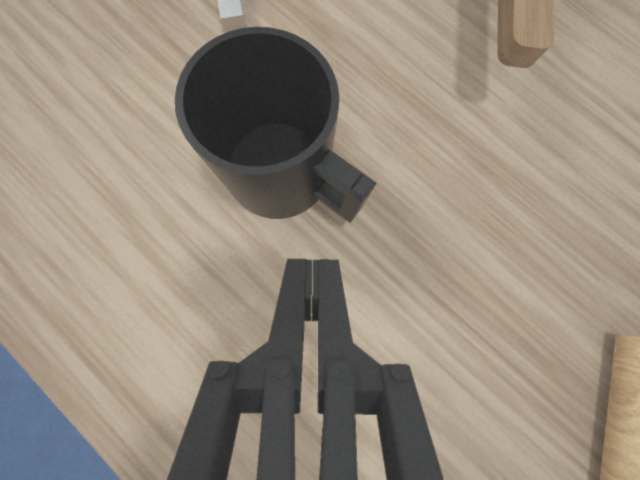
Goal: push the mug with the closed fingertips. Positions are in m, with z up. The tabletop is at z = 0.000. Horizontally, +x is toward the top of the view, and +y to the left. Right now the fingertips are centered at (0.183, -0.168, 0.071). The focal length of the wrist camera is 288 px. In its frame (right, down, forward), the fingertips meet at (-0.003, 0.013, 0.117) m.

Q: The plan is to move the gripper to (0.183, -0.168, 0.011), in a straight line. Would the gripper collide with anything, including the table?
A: No.
